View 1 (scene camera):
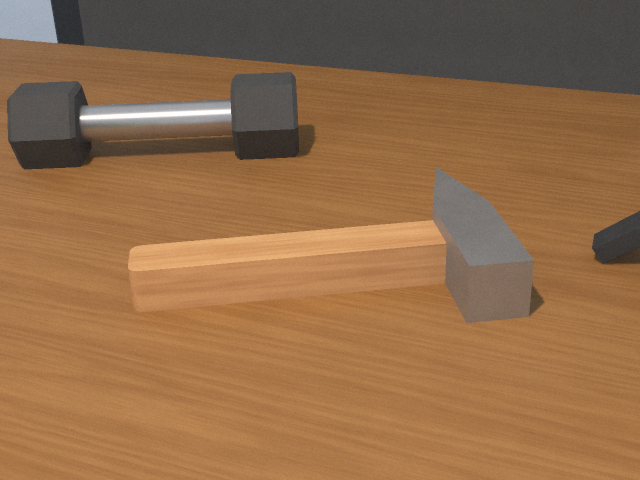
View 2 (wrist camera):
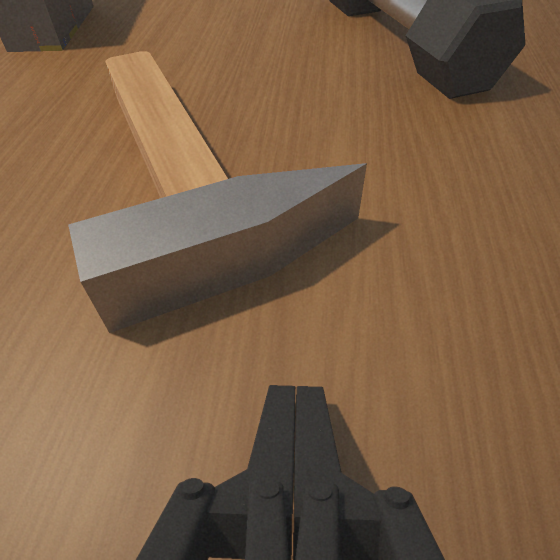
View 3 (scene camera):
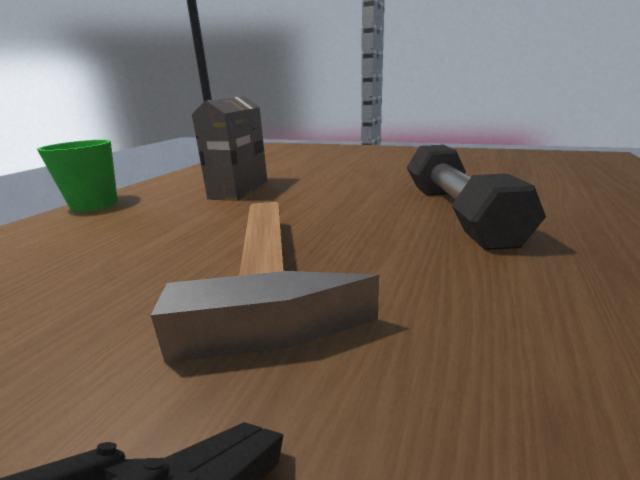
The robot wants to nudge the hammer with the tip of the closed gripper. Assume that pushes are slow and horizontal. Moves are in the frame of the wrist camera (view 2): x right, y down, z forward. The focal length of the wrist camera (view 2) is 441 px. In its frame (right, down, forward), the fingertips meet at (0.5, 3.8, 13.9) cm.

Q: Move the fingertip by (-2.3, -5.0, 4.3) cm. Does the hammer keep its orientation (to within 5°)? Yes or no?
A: No
